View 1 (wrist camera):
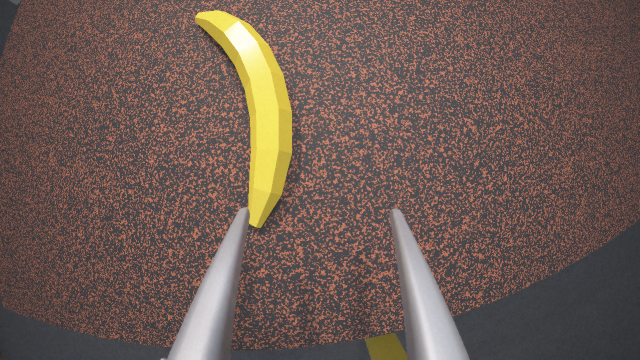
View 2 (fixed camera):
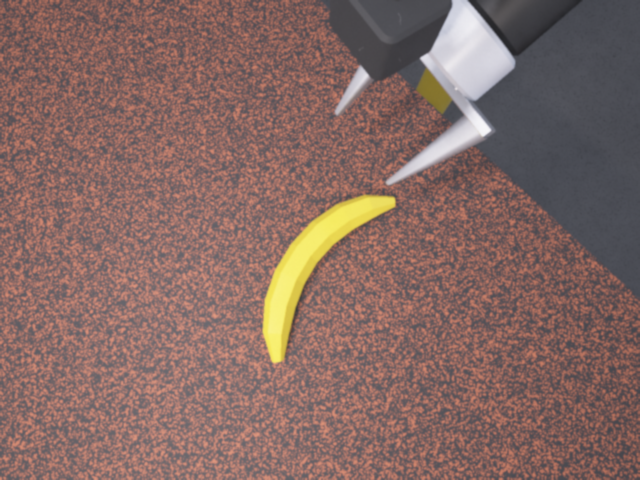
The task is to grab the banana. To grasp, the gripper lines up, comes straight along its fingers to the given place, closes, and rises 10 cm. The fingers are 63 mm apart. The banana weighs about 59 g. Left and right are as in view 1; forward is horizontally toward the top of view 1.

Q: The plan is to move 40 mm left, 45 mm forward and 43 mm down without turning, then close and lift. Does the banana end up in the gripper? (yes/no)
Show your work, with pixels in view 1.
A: Open fingertips: [208, 135] and [306, 133]
Their height above the table: 11 mm
Way in: clear.
The fingers overlap it by 20 mm from their tips.
Width at the pads: 25 mm
Once gripped, the pads press on it head-on.
Weight: about 59 g
Center of mass: [252, 87]
The pads can hold that.
Answer: yes

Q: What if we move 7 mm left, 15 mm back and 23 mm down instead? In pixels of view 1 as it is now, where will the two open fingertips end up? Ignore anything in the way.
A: [247, 235] and [365, 236]

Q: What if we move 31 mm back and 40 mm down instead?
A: [267, 257] and [372, 258]

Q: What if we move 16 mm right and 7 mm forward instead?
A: [284, 195] and [423, 196]

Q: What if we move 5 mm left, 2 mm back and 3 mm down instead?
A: [240, 214] and [377, 215]

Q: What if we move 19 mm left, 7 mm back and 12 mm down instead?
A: [219, 222] and [345, 225]

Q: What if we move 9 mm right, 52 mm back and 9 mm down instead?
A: [274, 311] and [398, 309]

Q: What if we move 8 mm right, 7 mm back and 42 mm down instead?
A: [280, 218] and [385, 218]
